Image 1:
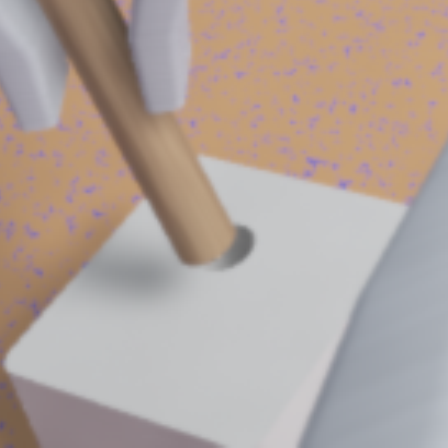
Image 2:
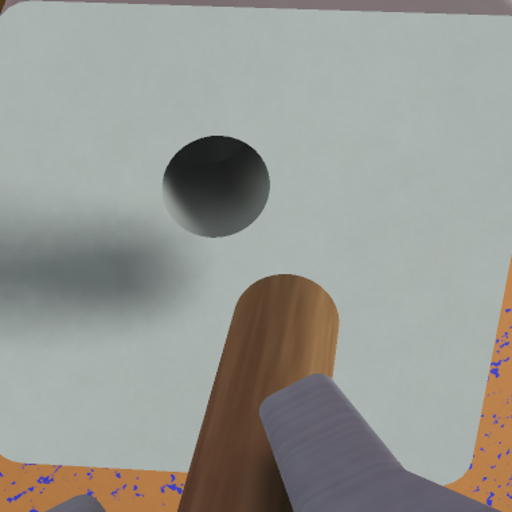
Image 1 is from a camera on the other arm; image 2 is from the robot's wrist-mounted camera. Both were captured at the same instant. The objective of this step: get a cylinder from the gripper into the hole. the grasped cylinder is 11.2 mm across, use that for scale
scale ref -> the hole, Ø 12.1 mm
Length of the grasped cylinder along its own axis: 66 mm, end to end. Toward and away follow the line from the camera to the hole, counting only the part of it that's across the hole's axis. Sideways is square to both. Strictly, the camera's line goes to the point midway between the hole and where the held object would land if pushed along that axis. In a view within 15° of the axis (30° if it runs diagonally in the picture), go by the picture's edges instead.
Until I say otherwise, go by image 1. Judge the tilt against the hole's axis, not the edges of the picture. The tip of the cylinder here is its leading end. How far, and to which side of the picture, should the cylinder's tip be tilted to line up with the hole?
7° to the left
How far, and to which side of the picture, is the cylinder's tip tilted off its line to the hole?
7° to the right
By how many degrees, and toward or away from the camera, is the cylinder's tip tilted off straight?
7 degrees, toward the camera.
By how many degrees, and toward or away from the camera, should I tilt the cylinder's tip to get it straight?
7 degrees, away from the camera.
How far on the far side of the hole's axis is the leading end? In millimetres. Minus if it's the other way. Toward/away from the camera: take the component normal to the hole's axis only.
-12
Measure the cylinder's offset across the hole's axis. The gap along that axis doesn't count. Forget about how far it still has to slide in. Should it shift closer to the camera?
No
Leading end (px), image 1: (208, 245)
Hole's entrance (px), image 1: (224, 247)
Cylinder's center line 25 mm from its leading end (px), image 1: (153, 143)
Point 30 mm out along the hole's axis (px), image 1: (184, 132)
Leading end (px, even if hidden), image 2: (286, 319)
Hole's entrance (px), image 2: (215, 187)
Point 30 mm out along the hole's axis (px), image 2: (229, 293)
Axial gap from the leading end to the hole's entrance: 13 mm
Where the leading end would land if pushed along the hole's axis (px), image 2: (276, 272)
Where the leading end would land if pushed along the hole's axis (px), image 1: (226, 295)
